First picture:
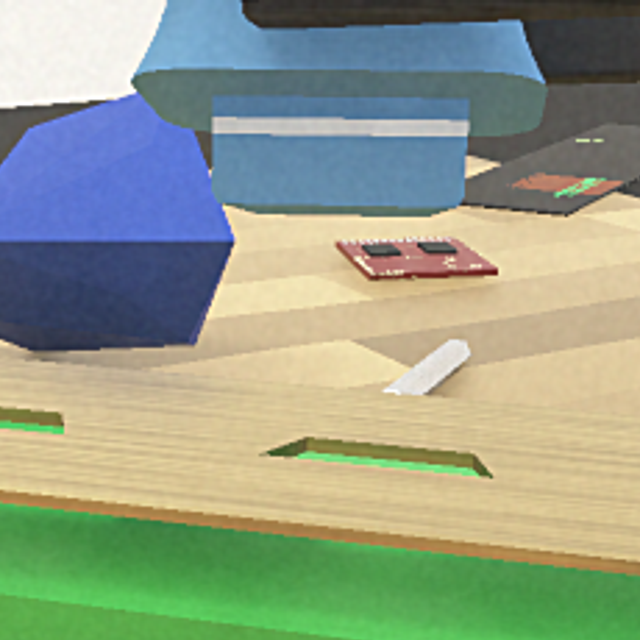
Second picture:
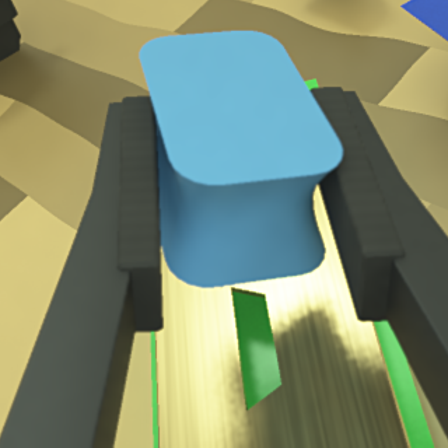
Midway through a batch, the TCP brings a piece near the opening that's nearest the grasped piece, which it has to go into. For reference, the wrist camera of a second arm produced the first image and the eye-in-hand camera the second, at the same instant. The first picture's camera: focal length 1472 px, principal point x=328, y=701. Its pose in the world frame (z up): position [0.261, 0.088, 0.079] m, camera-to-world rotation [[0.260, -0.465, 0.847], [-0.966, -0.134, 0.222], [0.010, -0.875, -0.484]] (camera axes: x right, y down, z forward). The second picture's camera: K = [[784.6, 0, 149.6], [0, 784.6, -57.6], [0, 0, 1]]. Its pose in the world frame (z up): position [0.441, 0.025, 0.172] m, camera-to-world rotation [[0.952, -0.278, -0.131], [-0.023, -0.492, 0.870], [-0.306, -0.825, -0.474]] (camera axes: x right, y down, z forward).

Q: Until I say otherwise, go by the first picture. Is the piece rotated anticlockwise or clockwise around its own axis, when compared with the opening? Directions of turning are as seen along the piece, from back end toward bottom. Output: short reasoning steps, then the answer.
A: Across its bottom, its midline runs from x=226, y=208 to x=454, y=212
Matched to the opening, that would run from x=231, y=211 to x=452, y=209
So it's rolled about 9° anticlockwise
Answer: anticlockwise
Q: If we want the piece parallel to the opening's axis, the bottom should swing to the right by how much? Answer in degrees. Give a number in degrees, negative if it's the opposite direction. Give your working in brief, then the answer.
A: Bottom at x=339, y=210
10 mm back along its center line: x=342, y=112
If it were straight, that would be at x=341, y=110
The difference has a component of 1.3 px to the right
At about 9.59 px/mm, that's 1.3 / 9.59 = 0.1 mm
Its back end leans asin(0.1 / 10) = 1° that way, so its bottom points to the left
Answer: 1
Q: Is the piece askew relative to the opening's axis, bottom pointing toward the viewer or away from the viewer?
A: toward
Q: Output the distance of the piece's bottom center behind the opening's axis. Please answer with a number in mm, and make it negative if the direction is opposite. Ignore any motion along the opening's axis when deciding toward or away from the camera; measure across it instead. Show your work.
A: The first picture: bottom at x=339, y=210, opening at x=382, y=455
The second picture: bottom at x=220, y=233, opening at x=255, y=340
Let g be the gap along the axis, d the offset away from the first picture's camera, and s the offset to the right in the first picture
s ≈ -5.2 mm
In the first picture it looks 25.6 mm out along the axis: 0.94 g + 0.33 d + 0.01 s = 25.6
In the second picture it looks 1.7 mm across the axis (right is positive): 1.0 d + 0.01 s = 1.7
Solving: g = 26.7 mm, d = 1.8 mm
Answer: 1.8
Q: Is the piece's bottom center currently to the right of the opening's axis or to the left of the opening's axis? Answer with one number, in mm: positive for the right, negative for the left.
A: -5.2
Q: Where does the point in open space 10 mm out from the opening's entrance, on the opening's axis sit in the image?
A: x=384, y=369
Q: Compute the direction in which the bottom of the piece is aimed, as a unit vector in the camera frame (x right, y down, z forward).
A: [-0.03, 0.99, 0.16]
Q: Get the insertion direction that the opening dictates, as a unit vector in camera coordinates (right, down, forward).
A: [-0.01, 0.88, 0.48]
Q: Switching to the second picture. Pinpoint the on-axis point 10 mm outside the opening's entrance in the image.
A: x=243, y=310
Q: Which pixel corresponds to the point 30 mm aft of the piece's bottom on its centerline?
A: x=231, y=108
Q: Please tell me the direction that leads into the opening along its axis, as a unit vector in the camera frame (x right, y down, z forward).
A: [0.31, 0.83, 0.47]
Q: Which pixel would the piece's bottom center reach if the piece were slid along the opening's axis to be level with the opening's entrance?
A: x=253, y=315
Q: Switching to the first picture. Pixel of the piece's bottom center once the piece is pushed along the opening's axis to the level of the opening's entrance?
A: x=336, y=449
